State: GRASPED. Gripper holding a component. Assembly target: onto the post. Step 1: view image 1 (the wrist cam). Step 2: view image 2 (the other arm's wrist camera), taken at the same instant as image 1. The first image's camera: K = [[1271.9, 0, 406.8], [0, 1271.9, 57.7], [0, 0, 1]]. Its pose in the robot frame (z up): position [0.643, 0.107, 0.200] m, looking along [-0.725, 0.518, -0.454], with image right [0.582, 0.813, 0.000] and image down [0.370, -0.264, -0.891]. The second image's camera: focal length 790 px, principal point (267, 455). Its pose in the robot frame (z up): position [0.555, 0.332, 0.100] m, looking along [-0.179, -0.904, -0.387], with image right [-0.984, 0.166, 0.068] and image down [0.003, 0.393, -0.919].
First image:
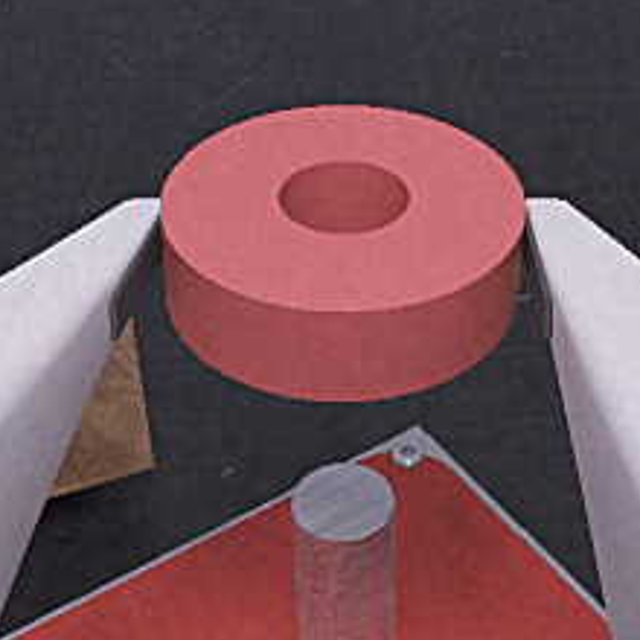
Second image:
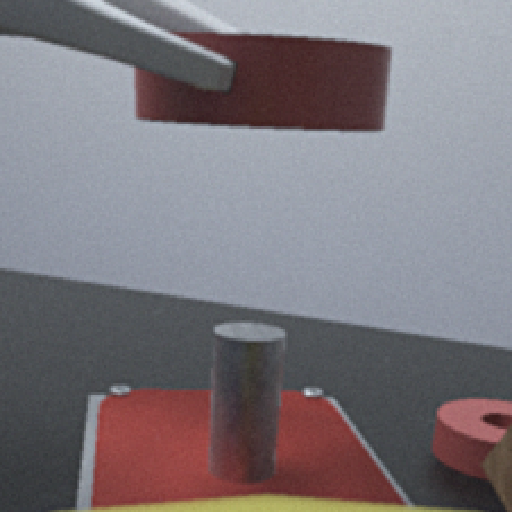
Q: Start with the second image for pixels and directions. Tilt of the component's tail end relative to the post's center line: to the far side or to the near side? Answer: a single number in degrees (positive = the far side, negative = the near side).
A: -1

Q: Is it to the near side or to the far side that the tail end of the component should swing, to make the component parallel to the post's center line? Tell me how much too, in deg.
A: Far side, 1°

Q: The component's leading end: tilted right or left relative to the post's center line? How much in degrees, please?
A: Right, 1°

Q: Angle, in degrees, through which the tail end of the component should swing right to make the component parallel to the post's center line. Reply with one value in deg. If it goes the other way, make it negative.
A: 1

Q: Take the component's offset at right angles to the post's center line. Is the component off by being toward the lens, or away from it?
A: Toward the lens, 0.8 mm.

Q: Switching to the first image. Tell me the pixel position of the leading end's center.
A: (343, 281)

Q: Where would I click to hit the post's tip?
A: (342, 500)

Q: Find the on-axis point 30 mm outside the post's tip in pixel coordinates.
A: (337, 334)

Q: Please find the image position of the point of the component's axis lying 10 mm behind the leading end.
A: (344, 216)

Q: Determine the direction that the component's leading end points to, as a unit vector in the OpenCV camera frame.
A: [-0.03, 0.89, 0.46]

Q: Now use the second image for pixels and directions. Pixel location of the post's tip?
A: (250, 331)

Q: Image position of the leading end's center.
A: (260, 124)

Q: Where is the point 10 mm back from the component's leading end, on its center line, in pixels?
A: (262, 63)

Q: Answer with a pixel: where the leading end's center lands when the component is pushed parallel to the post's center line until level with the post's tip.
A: (247, 332)

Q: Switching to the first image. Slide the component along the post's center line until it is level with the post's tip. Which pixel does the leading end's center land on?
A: (349, 501)
